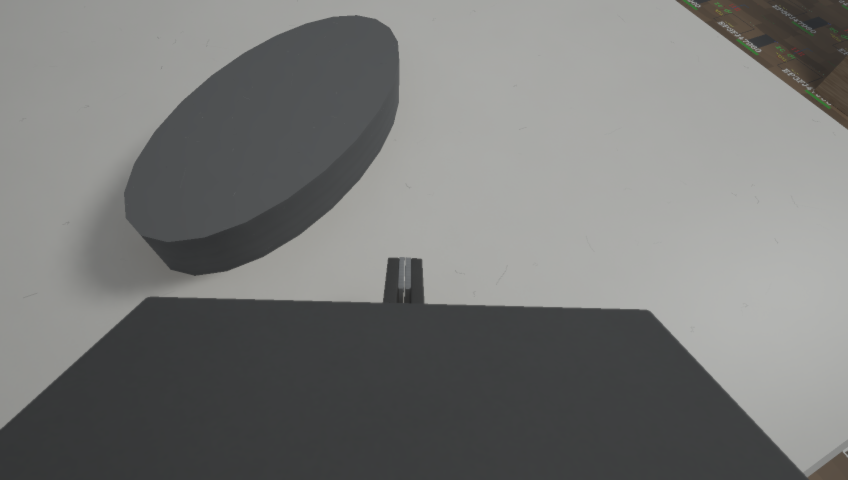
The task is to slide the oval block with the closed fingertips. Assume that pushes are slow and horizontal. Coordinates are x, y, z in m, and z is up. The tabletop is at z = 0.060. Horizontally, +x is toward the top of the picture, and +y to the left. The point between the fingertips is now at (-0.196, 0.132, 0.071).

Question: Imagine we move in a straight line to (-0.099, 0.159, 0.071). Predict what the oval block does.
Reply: It slides, and turns counterclockwise by about 25° (seen from above).
